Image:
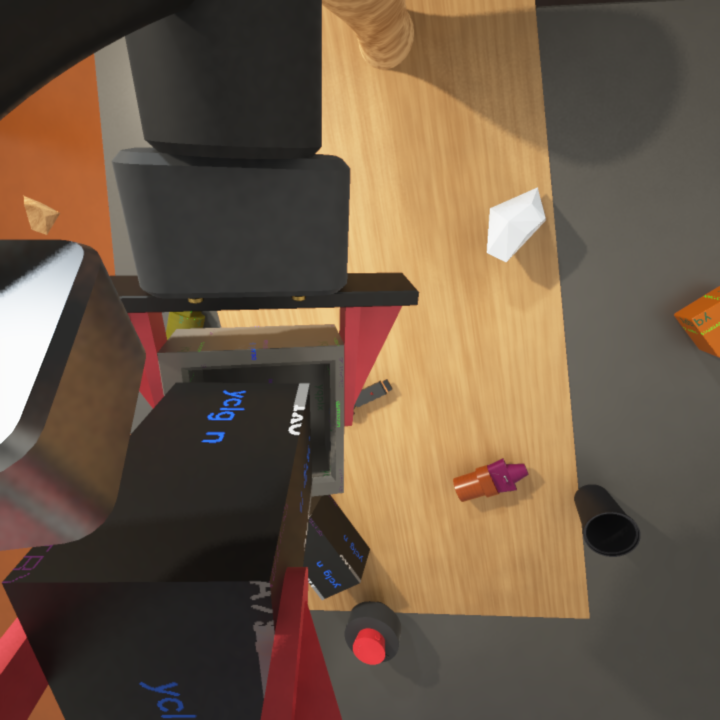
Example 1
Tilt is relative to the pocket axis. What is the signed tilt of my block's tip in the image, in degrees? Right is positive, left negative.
9°
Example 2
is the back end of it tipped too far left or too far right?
left
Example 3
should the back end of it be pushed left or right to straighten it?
right
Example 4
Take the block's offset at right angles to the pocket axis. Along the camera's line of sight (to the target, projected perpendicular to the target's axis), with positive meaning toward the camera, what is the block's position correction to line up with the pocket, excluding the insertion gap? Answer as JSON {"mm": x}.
{"mm": 1.2}
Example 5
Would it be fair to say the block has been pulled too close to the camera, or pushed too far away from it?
pushed
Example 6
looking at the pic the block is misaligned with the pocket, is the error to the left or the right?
to the left
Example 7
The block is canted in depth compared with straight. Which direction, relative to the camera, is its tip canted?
Toward the camera
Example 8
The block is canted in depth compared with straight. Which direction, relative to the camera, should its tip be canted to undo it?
Away from the camera
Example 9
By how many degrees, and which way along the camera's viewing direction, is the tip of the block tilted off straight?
4° toward the camera
